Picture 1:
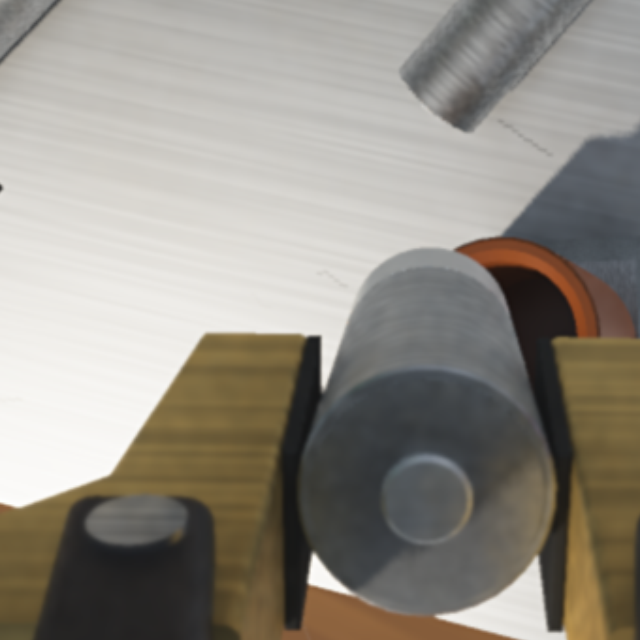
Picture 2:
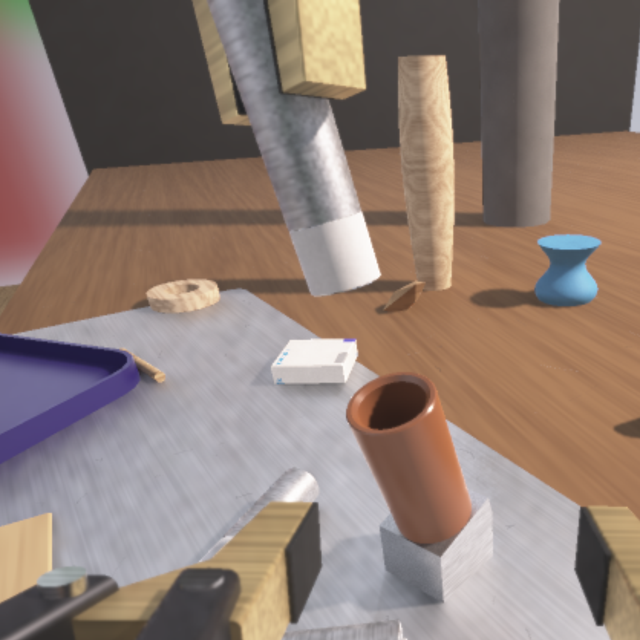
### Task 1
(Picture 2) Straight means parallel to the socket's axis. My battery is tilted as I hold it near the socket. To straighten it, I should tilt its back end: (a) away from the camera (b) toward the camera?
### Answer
b
